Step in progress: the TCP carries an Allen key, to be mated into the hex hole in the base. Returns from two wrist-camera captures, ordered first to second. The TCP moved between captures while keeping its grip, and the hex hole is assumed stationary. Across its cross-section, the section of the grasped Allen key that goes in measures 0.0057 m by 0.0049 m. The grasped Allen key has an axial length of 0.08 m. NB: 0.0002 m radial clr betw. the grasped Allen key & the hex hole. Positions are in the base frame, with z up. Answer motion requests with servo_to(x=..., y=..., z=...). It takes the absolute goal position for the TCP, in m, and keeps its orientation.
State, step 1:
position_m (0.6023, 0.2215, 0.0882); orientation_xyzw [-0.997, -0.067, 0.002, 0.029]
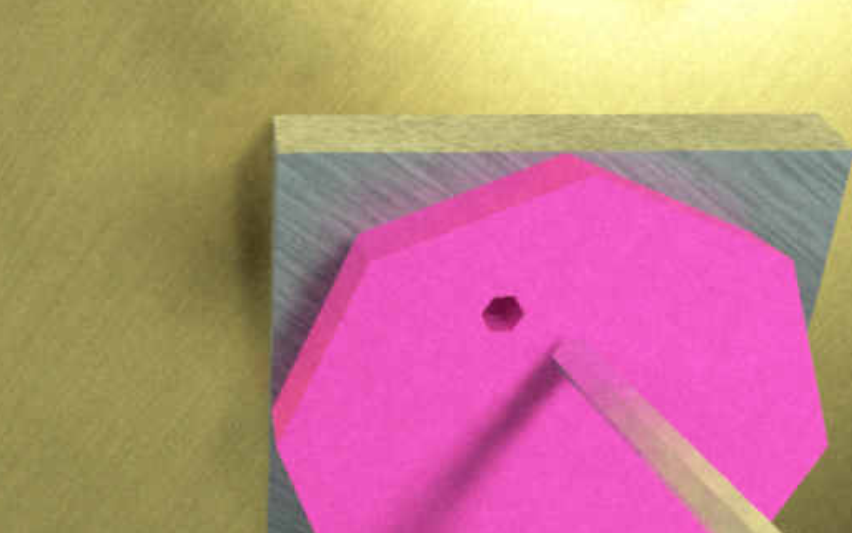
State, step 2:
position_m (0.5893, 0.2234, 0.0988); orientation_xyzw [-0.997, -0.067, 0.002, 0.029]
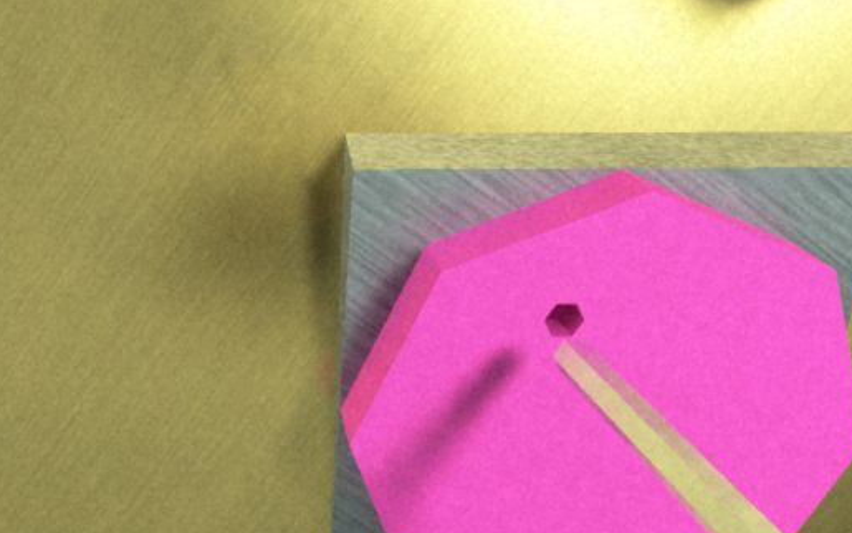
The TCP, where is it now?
(0.5893, 0.2234, 0.0988)
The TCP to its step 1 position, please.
servo_to(x=0.6023, y=0.2215, z=0.0882)
